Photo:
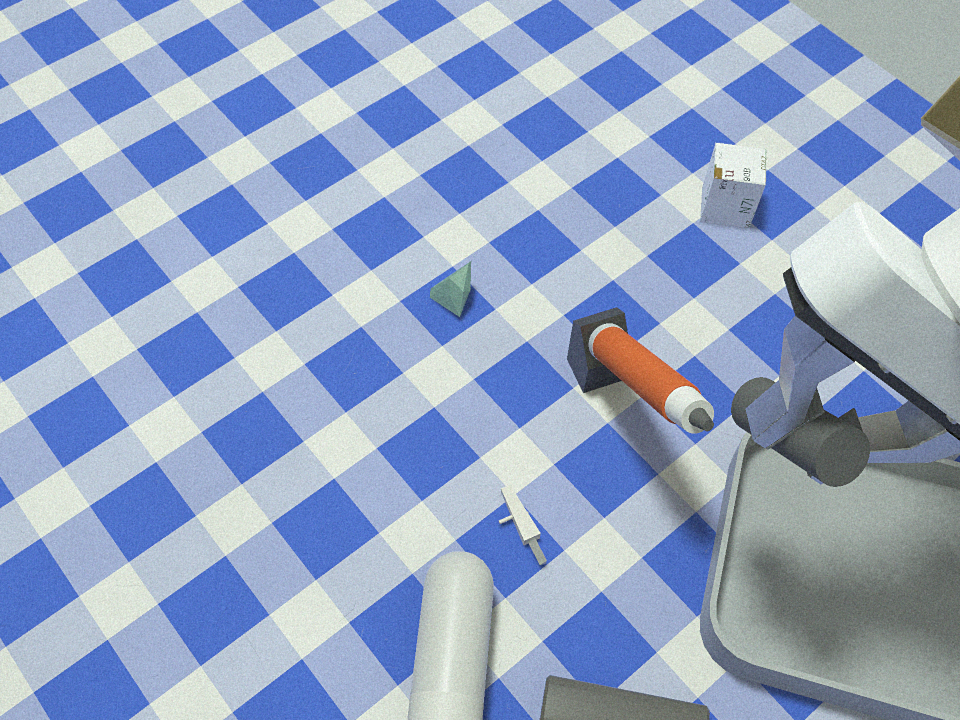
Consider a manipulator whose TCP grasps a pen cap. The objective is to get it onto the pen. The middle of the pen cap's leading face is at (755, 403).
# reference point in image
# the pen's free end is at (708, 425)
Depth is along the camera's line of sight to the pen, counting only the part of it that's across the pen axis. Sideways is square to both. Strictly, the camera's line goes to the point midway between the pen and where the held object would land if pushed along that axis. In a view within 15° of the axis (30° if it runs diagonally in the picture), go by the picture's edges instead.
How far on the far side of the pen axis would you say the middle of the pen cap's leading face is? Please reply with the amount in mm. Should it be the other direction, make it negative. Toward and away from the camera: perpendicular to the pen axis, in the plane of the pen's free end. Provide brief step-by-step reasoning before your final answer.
Leading end at (755, 403), pen at (708, 425)
Gap along the axis ≈ 12.0 mm
Pushed straight on, it lands at (738, 391)
Its miss has a component of 1.8 px farther from the camera
Scale that way ≈ 2.21 px/mm
Offset = 1.8 / 2.21 = 0.8 mm
So: 0.8

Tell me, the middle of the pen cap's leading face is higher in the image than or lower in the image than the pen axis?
higher
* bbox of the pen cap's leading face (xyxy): [730, 376, 780, 430]
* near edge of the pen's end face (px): (704, 422)
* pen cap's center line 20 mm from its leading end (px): (788, 423)
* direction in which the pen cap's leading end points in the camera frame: [-0.31, -0.31, 0.90]
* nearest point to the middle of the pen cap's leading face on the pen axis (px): (724, 439)
